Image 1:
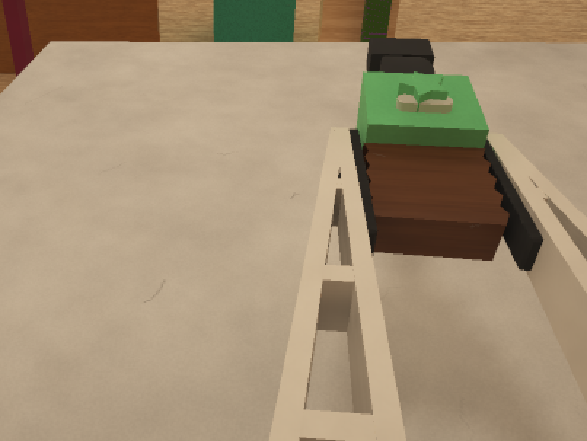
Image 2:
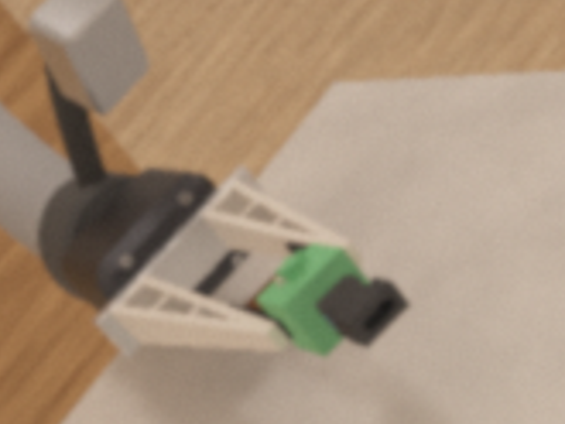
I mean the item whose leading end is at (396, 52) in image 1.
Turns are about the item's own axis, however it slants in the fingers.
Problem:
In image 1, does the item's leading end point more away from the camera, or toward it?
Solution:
away
